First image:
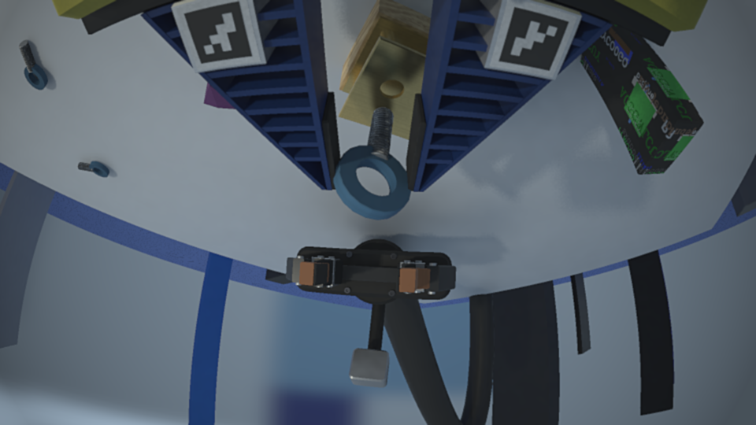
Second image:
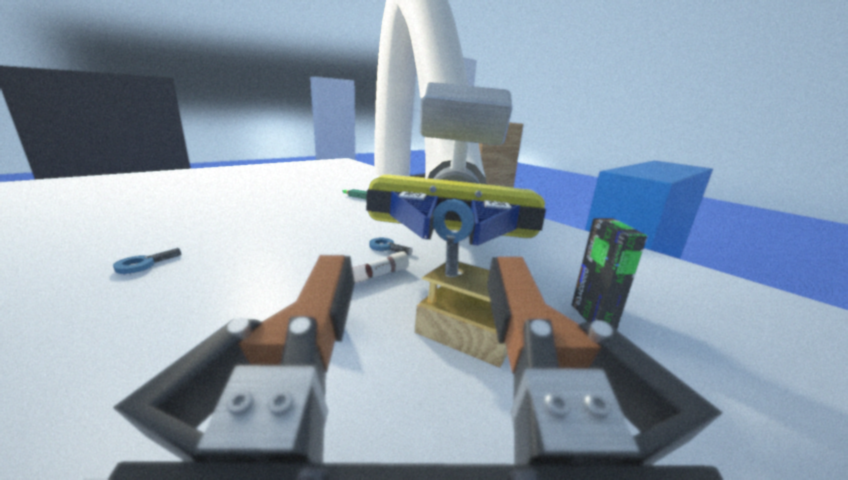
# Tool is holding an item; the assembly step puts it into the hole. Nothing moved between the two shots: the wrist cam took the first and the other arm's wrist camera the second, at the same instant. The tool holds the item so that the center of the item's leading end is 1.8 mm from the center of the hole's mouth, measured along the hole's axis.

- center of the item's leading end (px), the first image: (383, 114)
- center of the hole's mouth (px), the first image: (392, 89)
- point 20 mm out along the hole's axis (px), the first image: (393, 128)
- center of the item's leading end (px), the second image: (451, 274)
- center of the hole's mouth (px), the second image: (456, 271)
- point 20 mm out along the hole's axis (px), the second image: (460, 240)
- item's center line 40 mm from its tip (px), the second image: (453, 207)
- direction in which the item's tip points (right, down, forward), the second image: [0.00, 0.97, 0.25]
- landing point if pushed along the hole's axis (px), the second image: (451, 277)
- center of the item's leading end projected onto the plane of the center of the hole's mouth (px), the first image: (383, 111)
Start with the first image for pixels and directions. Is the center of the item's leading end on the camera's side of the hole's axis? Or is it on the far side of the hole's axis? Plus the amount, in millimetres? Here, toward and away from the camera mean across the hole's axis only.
far side, 10.7 mm
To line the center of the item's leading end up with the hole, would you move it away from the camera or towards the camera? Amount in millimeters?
towards, 10.7 mm
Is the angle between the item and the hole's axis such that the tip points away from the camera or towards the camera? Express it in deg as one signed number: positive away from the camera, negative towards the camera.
4
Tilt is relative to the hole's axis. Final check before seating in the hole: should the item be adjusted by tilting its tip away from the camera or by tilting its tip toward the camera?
It should be adjusted by tilting its tip 4° toward the camera.
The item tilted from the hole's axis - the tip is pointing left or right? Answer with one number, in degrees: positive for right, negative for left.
5
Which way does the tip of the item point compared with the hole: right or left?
Right
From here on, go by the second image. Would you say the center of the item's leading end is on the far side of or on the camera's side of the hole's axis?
camera's side
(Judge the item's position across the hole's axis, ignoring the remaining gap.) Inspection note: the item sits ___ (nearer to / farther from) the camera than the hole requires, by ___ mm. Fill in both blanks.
Nearer to, 11.0 mm
